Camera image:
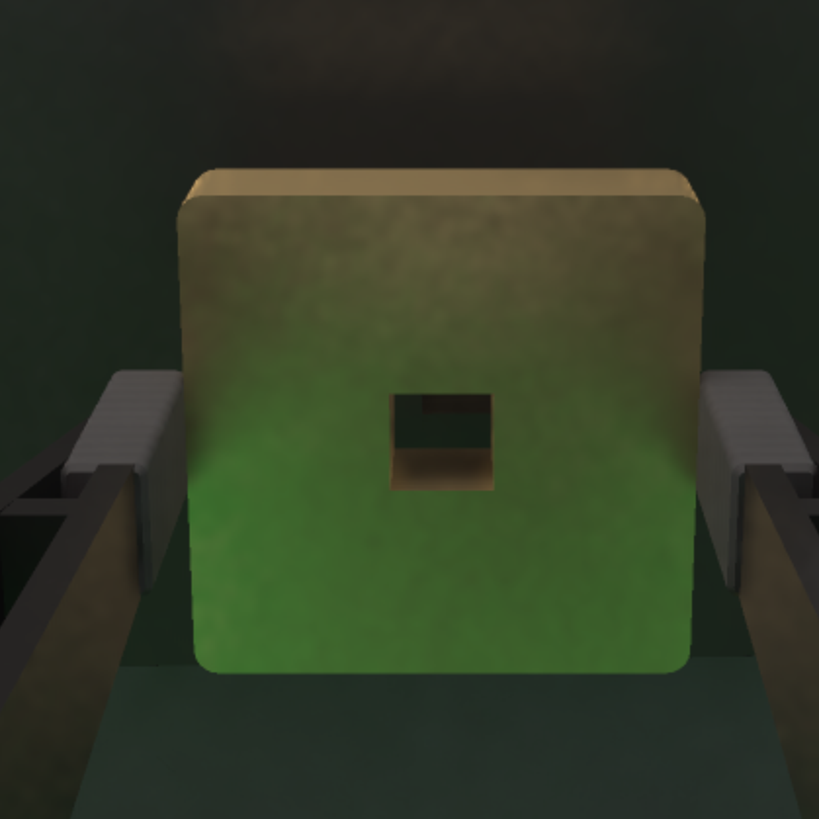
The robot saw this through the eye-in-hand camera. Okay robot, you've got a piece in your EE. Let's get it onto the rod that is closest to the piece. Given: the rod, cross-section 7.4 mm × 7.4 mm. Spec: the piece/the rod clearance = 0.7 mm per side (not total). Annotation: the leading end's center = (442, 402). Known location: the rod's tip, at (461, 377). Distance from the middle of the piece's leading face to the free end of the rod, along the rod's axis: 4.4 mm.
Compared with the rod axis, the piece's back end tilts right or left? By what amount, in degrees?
Left, 1 deg
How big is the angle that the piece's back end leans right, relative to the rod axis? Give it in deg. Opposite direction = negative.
-1
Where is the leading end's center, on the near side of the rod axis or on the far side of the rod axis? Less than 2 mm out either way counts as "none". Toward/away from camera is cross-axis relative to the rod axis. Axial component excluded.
none
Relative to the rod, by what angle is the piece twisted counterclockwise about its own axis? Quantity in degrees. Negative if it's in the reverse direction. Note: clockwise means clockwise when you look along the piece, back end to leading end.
0
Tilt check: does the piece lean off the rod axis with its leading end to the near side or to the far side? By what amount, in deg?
Far side, 4 deg
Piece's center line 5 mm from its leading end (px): (442, 423)
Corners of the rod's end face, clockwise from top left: (421, 341), (501, 340), (501, 412), (421, 414)
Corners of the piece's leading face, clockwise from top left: (192, 168), (691, 168), (676, 621), (209, 621)
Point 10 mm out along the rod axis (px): (464, 425)
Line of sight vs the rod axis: 25 deg
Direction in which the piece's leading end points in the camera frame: [0.00, -0.24, 0.97]
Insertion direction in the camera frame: [-0.02, -0.31, 0.95]
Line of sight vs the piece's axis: 22 deg
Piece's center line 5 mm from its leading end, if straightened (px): (443, 427)
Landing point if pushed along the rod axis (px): (441, 382)
